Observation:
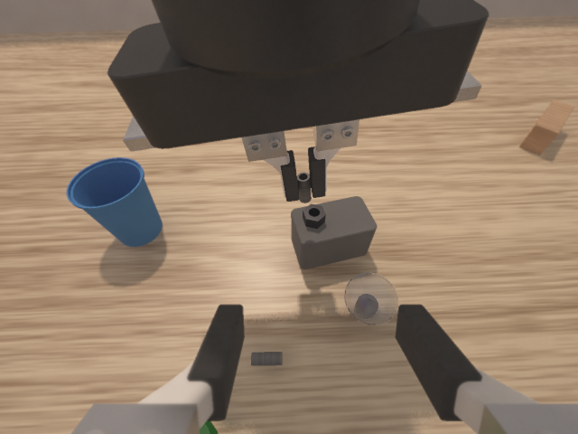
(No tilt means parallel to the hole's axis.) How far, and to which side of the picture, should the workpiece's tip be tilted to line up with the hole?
5° to the left

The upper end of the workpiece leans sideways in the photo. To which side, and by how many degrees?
Left, 5°

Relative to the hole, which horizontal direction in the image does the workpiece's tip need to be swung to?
Left

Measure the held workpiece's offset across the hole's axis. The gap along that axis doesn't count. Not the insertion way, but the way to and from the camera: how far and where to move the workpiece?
6.4 mm farther from the camera

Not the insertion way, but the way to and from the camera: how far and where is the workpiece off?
6.4 mm too close to the camera

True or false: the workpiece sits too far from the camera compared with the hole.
False

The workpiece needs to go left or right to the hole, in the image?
Right

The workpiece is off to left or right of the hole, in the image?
Left

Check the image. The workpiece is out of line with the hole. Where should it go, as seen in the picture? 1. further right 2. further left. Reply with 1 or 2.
1
